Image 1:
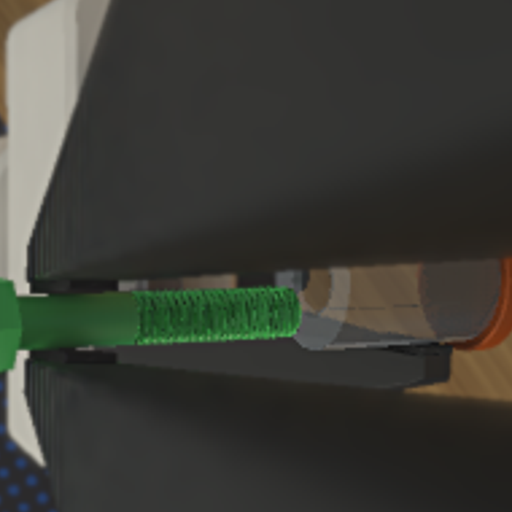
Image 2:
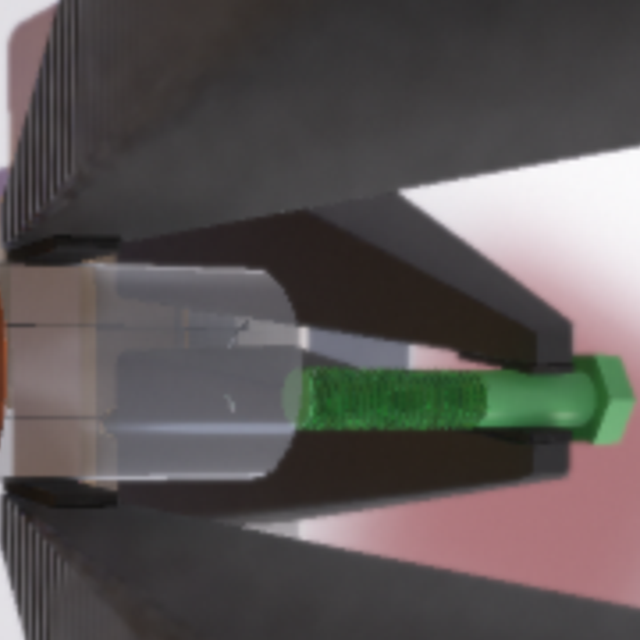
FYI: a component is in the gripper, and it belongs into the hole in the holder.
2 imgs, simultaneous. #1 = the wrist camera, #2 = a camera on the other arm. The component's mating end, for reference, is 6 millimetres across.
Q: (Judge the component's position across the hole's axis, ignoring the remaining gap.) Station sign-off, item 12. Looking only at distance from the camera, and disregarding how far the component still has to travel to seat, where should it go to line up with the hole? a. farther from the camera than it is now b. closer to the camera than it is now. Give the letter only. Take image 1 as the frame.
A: a
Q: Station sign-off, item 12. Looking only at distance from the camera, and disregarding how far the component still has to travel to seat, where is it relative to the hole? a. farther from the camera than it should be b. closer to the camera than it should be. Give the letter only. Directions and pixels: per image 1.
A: b
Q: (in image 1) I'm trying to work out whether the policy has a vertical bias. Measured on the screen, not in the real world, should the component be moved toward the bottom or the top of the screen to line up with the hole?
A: Top
